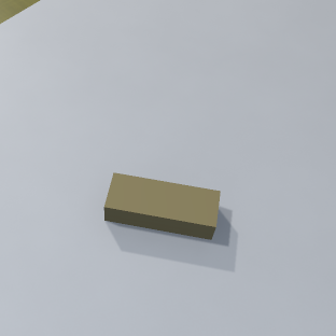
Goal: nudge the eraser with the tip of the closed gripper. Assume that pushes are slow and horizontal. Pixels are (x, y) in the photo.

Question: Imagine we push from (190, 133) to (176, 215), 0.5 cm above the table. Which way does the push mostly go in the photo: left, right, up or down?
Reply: down

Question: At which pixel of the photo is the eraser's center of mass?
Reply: (162, 205)

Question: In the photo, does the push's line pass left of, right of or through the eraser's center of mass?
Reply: Right of it

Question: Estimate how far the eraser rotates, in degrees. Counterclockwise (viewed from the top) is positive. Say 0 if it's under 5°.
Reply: -29
